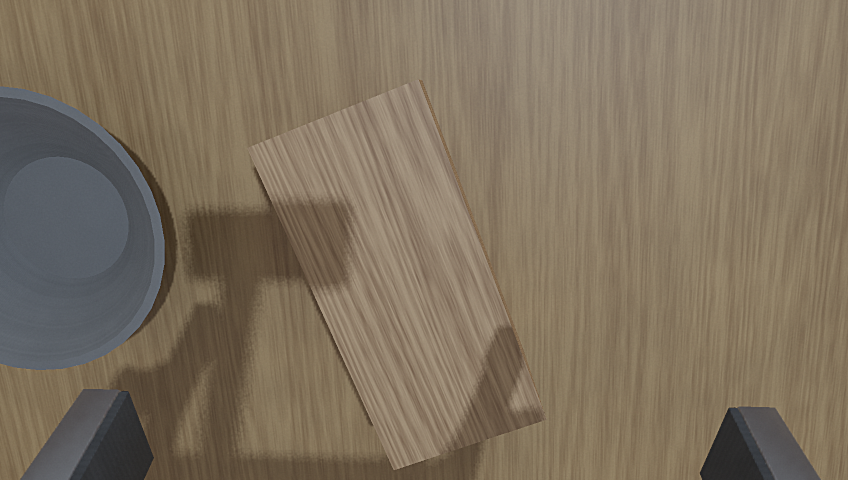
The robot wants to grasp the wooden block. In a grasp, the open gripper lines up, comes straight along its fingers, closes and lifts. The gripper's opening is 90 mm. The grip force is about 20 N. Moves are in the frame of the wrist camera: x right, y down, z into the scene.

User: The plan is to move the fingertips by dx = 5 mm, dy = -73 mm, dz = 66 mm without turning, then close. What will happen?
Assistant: The fingers miss it, and close on air.

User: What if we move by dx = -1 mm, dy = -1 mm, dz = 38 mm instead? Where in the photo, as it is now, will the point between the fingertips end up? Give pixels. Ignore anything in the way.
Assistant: (419, 374)

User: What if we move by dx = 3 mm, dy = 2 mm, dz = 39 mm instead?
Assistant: (440, 386)
